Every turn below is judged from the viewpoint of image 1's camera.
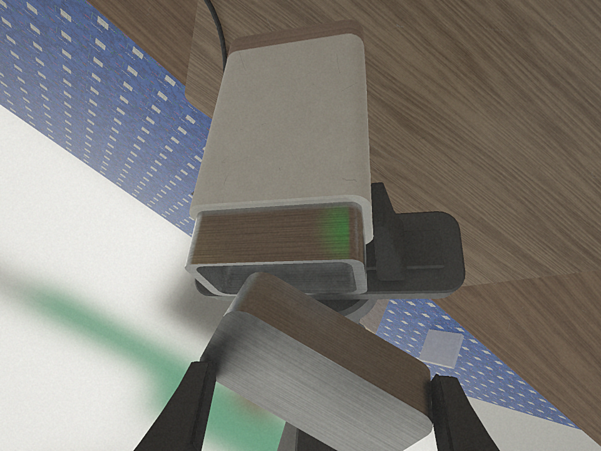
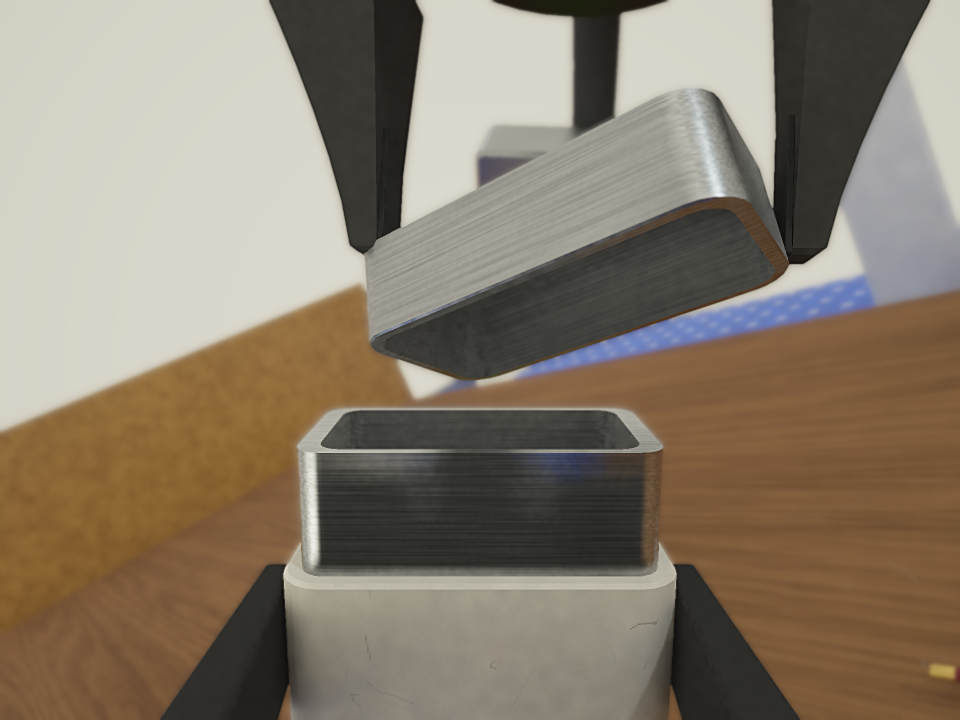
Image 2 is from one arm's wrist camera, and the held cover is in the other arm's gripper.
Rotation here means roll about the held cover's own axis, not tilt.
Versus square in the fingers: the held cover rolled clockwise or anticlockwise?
Clockwise
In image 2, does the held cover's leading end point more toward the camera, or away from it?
Toward
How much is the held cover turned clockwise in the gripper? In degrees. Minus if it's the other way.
25
